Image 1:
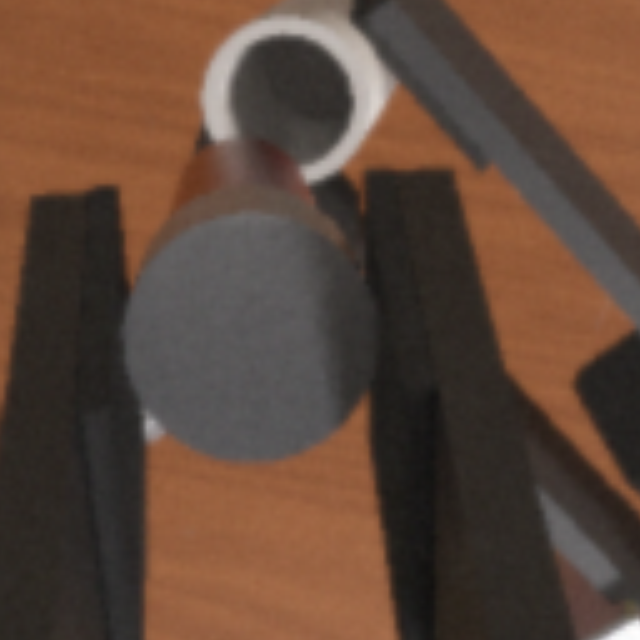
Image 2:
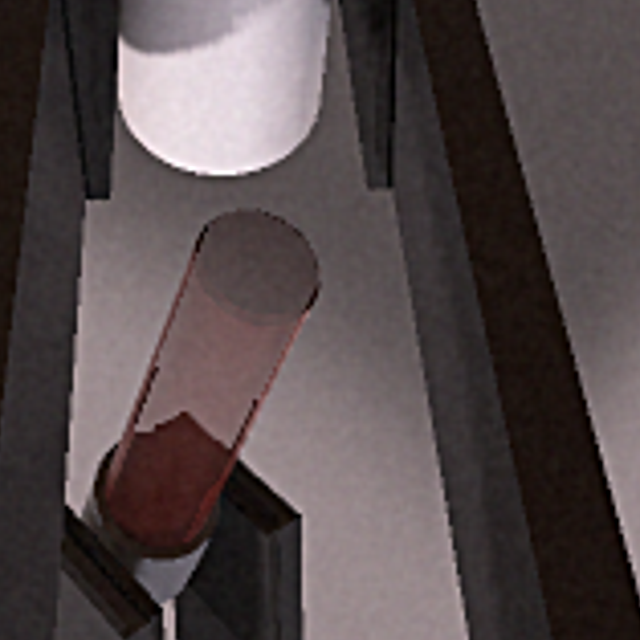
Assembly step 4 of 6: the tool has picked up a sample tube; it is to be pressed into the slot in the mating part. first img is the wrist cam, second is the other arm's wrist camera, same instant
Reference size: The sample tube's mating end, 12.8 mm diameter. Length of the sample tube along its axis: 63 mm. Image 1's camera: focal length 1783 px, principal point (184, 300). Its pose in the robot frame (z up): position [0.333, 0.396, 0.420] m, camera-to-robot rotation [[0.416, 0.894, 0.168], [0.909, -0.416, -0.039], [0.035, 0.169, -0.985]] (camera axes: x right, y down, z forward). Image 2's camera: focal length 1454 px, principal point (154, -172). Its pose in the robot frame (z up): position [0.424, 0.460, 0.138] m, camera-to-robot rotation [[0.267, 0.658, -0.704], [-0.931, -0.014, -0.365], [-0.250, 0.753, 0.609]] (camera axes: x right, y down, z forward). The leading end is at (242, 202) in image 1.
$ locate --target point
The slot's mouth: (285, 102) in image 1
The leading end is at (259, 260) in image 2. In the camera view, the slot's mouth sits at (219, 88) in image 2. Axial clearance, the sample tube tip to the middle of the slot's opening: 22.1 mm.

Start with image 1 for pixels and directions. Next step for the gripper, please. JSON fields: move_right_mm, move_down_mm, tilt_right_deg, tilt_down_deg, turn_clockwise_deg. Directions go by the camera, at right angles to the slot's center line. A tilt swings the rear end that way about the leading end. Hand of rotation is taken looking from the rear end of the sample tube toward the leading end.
{"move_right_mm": 0.6, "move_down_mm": -5.9, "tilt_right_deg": -11, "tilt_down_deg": 6, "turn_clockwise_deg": 0}
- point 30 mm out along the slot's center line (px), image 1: (233, 159)
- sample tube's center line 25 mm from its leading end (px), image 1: (244, 242)
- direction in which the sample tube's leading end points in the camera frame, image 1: [0.02, -0.18, 0.98]
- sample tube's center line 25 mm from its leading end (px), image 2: (203, 389)
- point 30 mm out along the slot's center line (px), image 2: (213, 265)
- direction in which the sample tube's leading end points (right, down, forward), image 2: [0.20, -0.75, -0.64]
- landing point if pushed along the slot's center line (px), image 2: (269, 126)
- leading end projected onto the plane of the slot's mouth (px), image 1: (279, 156)
